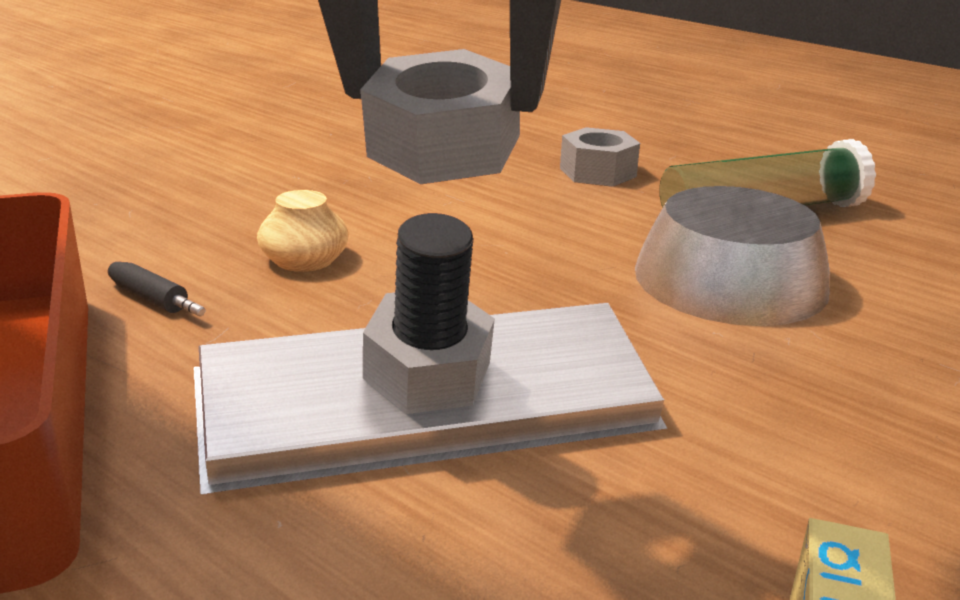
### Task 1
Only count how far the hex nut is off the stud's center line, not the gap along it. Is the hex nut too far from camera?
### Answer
No
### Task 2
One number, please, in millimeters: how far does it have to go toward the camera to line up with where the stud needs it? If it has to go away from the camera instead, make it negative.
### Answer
-3.4 mm
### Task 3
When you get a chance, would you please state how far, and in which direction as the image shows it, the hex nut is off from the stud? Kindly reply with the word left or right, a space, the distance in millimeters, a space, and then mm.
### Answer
right 0.9 mm
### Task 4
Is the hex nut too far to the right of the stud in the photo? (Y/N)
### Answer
Y
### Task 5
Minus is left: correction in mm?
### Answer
-0.9 mm
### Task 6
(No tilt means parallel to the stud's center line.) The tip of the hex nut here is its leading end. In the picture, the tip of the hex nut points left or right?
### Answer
right
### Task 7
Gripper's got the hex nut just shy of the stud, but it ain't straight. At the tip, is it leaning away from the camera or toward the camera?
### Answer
Toward
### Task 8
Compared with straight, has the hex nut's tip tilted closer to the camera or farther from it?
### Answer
Closer to the camera.
